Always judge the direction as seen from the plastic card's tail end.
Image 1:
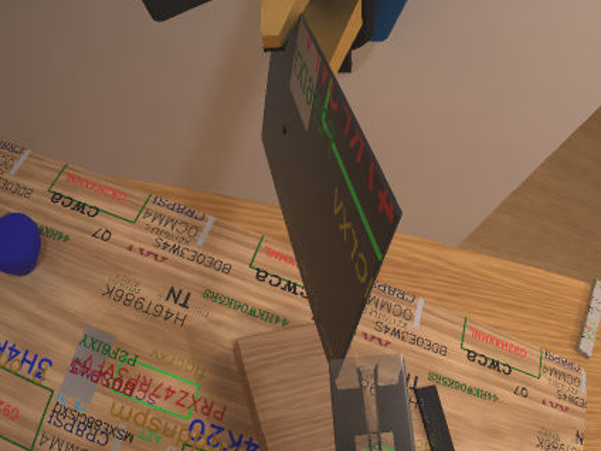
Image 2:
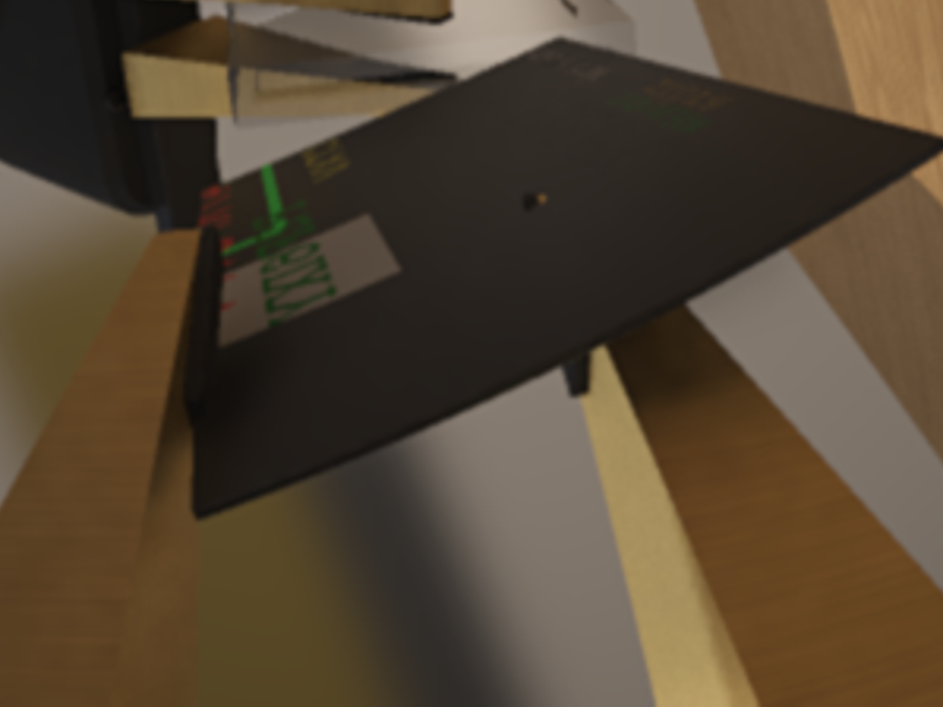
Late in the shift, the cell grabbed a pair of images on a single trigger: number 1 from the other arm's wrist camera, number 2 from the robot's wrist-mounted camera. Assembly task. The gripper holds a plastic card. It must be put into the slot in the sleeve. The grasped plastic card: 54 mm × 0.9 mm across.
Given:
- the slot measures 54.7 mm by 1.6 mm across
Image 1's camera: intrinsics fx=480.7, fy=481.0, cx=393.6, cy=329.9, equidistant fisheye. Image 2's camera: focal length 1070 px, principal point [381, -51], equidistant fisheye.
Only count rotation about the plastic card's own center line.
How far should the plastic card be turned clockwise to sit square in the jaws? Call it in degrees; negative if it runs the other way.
+16.8

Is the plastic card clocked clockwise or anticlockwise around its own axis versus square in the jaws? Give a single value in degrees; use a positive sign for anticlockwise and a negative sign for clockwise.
+16.8
